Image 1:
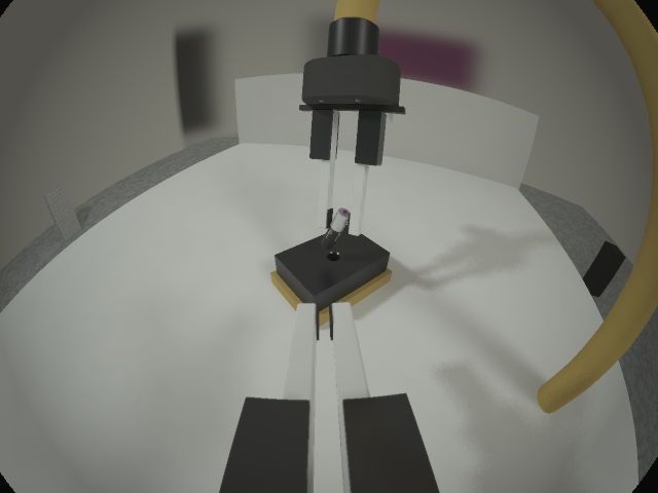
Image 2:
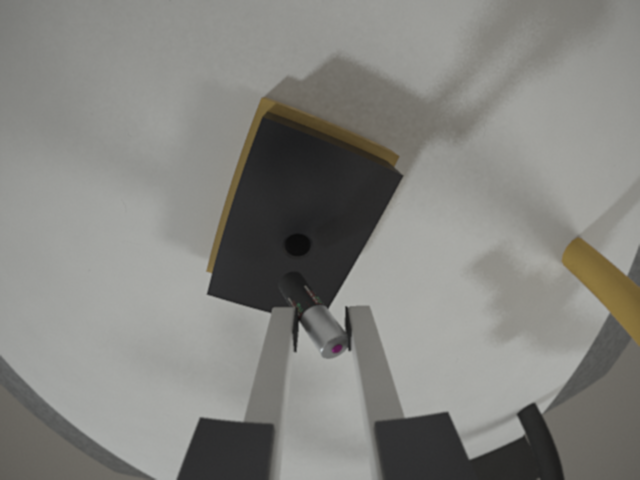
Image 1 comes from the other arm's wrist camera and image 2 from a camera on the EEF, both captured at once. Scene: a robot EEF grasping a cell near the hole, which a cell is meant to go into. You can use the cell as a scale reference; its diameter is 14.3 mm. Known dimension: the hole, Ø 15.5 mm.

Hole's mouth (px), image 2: (297, 246)
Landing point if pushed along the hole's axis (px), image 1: (326, 259)
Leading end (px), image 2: (290, 282)
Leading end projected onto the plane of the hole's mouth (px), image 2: (290, 260)
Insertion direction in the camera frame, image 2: [-0.09, -0.49, 0.87]
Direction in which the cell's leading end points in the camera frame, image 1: [-0.34, 0.63, 0.70]
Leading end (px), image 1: (326, 244)
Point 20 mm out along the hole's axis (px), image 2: (298, 266)
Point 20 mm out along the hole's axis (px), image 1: (334, 242)

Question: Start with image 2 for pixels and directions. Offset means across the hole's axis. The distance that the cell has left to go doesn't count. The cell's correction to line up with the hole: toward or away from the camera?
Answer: Toward

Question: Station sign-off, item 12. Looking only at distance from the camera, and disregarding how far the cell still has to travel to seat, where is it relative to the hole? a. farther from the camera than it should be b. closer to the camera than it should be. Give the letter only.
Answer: a

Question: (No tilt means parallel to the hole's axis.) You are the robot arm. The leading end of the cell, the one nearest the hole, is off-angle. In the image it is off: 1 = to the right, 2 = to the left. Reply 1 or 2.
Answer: 2

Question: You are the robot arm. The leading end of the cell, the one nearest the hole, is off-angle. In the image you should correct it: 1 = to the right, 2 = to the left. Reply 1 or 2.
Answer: 1
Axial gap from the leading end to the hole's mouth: 21.0 mm
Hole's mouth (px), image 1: (333, 256)
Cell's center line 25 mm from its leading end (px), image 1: (335, 229)
